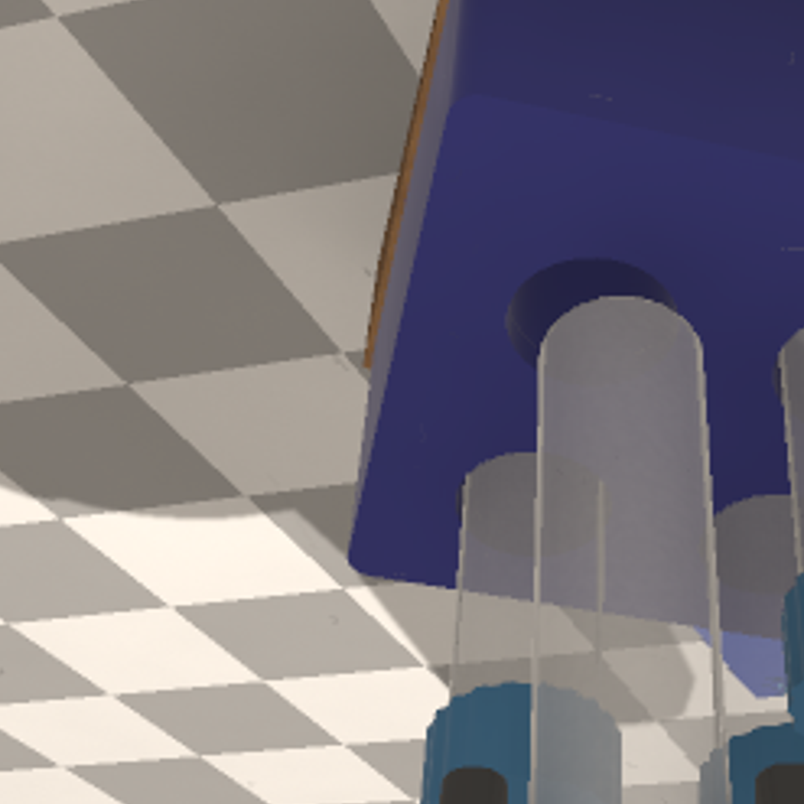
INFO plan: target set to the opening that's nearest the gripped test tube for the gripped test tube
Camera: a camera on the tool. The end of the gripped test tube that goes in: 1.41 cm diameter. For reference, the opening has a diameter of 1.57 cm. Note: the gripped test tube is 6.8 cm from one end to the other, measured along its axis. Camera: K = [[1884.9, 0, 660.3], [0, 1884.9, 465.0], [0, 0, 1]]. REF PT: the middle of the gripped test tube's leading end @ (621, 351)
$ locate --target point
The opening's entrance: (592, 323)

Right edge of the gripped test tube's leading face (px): (693, 350)
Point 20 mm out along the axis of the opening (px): (590, 485)
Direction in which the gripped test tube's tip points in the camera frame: [-0.03, -0.73, 0.69]
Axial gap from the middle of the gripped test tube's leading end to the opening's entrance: 8.0 mm
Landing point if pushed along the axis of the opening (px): (620, 289)
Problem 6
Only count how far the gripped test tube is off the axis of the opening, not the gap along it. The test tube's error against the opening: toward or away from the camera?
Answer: Toward
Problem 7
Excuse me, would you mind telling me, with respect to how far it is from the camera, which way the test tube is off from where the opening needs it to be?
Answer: Too near the camera
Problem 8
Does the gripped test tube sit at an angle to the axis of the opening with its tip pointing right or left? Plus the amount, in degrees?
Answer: 1 degree left
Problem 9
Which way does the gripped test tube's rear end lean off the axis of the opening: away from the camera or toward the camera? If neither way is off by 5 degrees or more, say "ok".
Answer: ok
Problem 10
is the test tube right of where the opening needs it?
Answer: yes
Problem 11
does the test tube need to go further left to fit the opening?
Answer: yes
